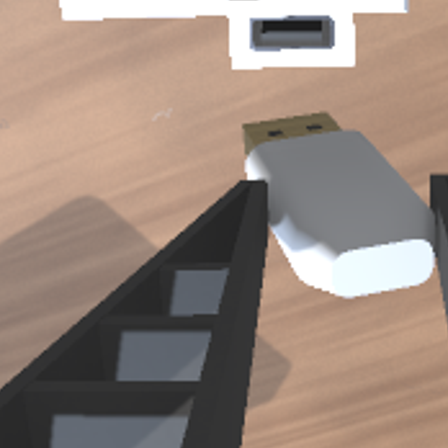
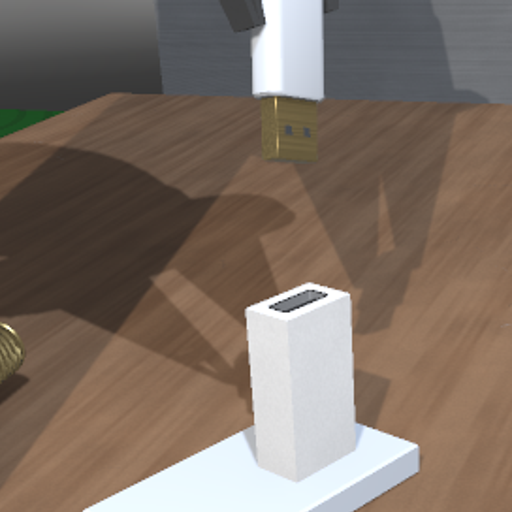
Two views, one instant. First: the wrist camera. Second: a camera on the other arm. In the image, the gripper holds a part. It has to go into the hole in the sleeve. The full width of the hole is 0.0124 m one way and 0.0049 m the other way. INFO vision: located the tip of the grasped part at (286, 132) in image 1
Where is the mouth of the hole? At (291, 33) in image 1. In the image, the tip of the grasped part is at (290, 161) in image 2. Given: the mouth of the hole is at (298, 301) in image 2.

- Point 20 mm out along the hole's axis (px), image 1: (288, 96)
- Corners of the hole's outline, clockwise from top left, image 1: (251, 20), (330, 19), (330, 46), (253, 47)
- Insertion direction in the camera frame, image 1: [0.07, -0.55, 0.83]
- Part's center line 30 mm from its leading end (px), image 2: (287, 6)
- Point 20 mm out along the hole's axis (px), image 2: (293, 209)
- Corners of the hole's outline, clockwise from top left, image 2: (269, 307), (309, 290), (326, 295), (286, 312)
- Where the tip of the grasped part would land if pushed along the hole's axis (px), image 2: (298, 301)
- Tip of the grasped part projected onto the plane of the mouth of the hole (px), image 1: (291, 33)

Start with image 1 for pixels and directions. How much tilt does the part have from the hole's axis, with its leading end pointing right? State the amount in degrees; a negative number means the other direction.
-14

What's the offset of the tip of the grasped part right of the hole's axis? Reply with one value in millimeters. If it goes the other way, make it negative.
0.0

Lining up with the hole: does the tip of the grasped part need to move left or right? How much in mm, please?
0.0 mm

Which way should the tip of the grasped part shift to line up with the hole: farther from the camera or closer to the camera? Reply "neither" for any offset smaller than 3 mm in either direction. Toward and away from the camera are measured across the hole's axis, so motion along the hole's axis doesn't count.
neither

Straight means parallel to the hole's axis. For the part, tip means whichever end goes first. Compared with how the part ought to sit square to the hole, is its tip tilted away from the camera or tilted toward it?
Away from the camera

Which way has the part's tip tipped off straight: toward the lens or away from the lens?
Away from the lens, by 14°.
